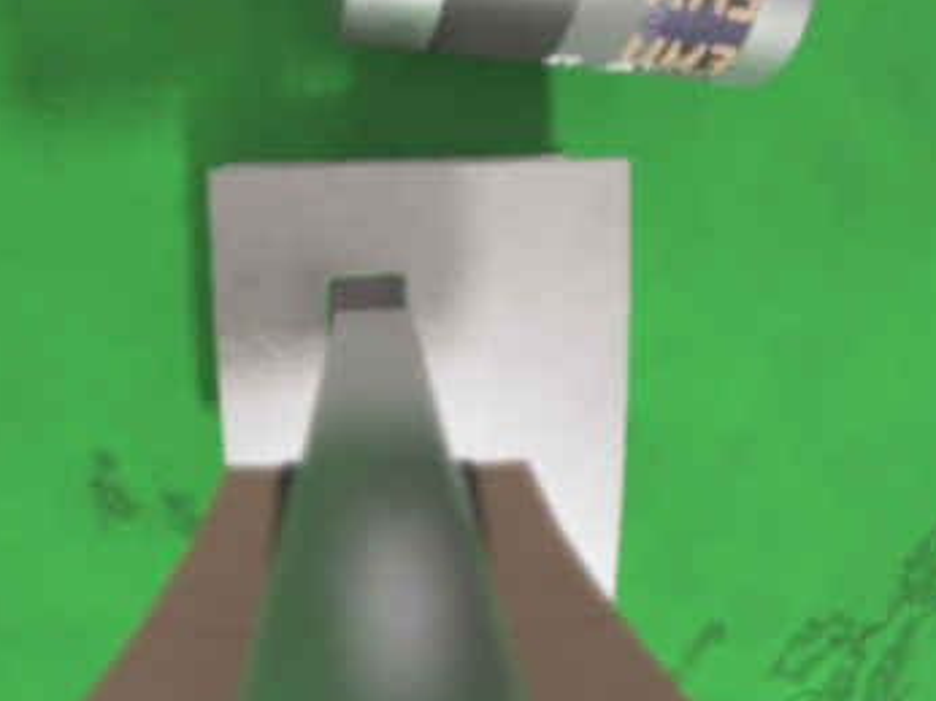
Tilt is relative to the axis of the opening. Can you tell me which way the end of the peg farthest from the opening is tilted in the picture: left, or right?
Left

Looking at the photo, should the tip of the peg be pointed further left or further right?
It should be pointed further left.

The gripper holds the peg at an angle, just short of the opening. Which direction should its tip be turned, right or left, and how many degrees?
Left, 6 degrees

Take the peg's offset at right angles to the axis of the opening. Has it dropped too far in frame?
Yes

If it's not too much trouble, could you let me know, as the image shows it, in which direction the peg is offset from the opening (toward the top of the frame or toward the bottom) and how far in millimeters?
Toward the bottom of the frame, 1.7 mm

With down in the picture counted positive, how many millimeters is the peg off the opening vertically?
1.7 mm
